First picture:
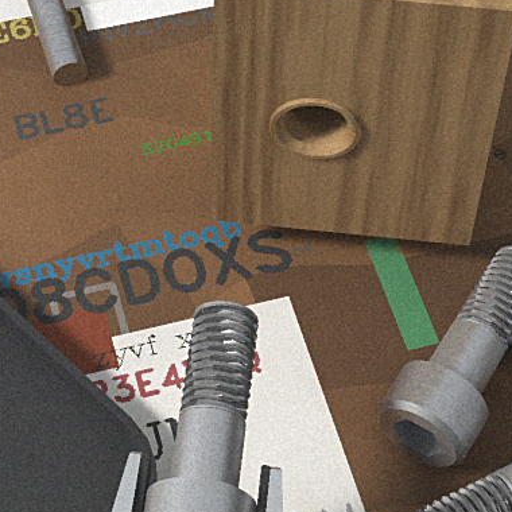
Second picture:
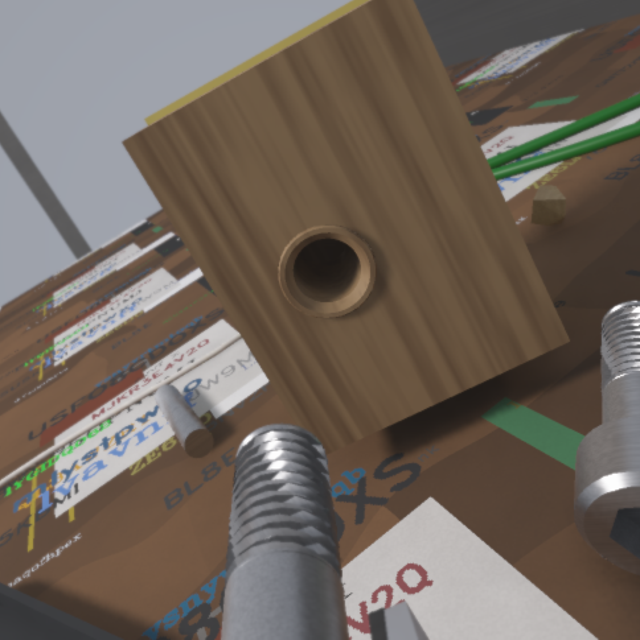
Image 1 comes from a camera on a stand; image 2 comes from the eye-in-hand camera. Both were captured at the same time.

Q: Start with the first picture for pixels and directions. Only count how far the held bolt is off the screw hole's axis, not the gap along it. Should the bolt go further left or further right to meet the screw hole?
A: right
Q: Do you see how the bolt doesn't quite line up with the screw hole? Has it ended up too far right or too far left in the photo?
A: It's ended up too far left.
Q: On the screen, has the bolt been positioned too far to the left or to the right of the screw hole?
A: It has been positioned too far to the left.
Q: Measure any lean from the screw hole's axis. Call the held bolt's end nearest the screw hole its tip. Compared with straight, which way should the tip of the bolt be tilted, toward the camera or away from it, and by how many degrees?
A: Away from the camera, 3.0°
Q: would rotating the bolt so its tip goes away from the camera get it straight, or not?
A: yes
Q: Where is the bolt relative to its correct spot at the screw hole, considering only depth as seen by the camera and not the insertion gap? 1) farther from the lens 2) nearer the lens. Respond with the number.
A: 1
